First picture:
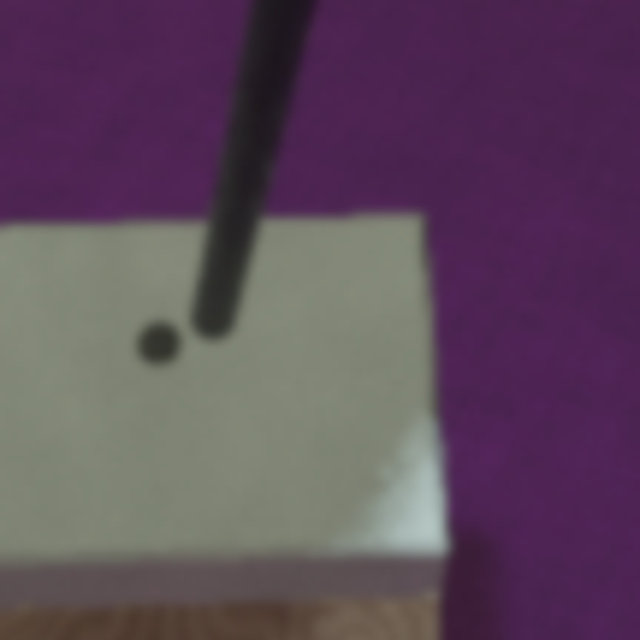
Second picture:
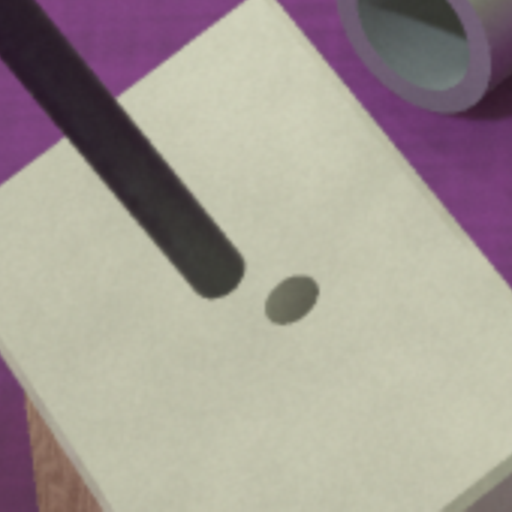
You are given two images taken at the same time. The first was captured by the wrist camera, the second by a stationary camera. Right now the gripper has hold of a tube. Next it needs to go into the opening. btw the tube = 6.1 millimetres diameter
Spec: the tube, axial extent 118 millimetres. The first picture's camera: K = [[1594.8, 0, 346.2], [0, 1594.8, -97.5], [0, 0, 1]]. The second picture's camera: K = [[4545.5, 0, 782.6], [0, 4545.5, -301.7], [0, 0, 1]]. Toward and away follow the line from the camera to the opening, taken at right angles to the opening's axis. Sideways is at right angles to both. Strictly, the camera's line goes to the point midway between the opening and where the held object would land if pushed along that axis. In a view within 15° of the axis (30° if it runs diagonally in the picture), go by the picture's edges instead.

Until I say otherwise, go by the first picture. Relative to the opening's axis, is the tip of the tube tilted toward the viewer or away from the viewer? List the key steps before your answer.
Tip at (213, 318)
50 mm back along its center line: (255, 130)
If it were straight, that would be at (180, 125)
The difference has a component of 18.9 px toward the viewer
At about 8.47 px/mm, that's 18.9 / 8.47 = 2.2 mm
Its rear end leans asin(2.2 / 50) = 3° that way, so its tip points away from the viewer
So: away

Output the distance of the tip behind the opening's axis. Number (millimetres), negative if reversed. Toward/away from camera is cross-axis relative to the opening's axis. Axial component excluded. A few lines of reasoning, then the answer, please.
The first picture: tip at (213, 318), opening at (159, 343)
The second picture: tip at (218, 272), opening at (291, 299)
Let g be the gap along the axis, d the offset away from the first picture's camera, and s the offset to the right in the first picture
s ≈ 7.6 mm
In the first picture it looks 1.1 mm out along the axis: 0.39 g + 0.92 d - 0.04 s = 1.1
In the second picture it looks 6.8 mm out along the axis: 0.72 g + 0.15 d - 0.68 s = 6.8
Solving: g = 17.9 mm, d = -6.1 mm
So: -6.1

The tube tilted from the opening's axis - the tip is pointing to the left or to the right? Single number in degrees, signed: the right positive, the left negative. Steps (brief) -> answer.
Tip at (213, 318)
50 mm back along its center line: (255, 130)
If it were straight, that would be at (180, 125)
The difference has a component of 71.6 px to the right
At about 9.71 px/mm, that's 71.6 / 9.71 = 7.4 mm
Its rear end leans asin(7.4 / 50) = 9° that way, so its tip points to the left
So: -9

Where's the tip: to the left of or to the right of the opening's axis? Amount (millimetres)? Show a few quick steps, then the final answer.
Tip at (213, 318), opening at (159, 343)
Gap along the axis ≈ 18.0 mm
Pushed straight in, it lands at (222, 370)
Its miss has a component of 55.8 px to the right
Scale that way ≈ 7.33 px/mm
Offset = 55.8 / 7.33 = 7.6 mm
So: 7.6 mm right
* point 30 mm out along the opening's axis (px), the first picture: (136, 249)
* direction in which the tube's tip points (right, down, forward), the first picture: [-0.15, 0.59, 0.79]
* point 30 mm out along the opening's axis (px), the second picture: (163, 133)
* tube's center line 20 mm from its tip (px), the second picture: (139, 177)
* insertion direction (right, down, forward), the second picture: [0.37, 0.65, 0.66]
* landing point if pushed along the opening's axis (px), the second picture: (294, 370)
